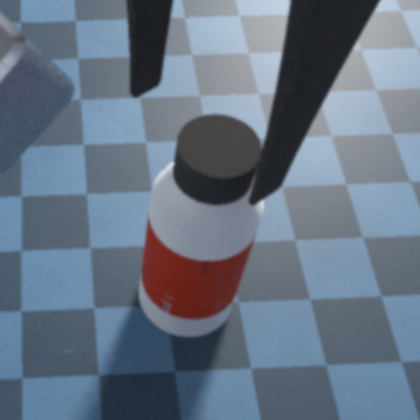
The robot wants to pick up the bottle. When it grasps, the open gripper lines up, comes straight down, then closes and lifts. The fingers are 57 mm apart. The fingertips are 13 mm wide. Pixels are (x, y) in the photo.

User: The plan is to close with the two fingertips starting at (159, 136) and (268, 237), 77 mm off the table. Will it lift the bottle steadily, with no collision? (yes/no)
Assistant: yes
